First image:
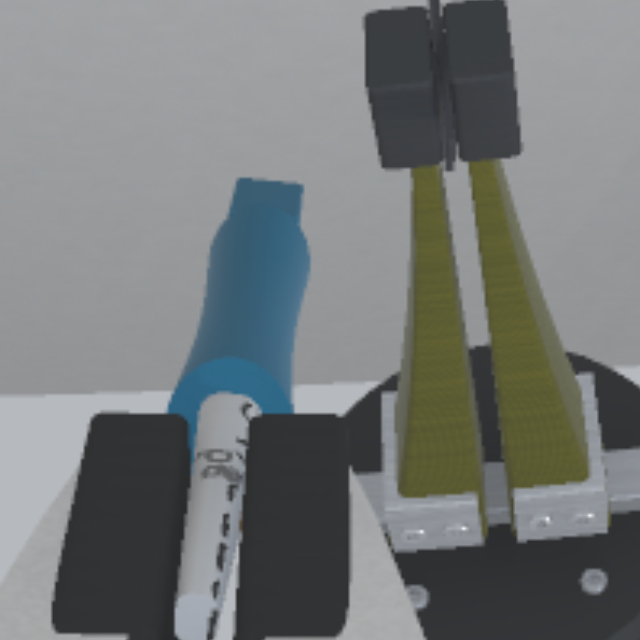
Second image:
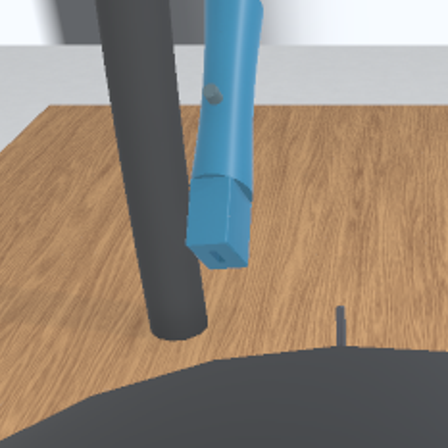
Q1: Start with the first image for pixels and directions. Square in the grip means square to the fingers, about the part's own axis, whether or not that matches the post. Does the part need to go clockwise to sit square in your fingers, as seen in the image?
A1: No

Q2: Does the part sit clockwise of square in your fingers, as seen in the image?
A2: Yes

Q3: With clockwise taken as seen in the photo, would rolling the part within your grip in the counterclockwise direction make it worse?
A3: No

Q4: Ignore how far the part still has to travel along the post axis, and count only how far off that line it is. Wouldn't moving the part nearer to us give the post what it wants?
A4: Yes

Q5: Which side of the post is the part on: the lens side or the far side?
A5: the far side

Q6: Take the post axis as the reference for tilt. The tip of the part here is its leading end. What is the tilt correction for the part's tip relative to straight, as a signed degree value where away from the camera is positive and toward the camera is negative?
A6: -21°

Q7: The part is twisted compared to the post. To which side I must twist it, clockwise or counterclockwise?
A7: Counterclockwise

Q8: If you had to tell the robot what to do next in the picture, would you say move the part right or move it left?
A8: I'd say move it right.

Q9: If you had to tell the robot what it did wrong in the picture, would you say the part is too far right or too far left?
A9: I'd say it's too far left.
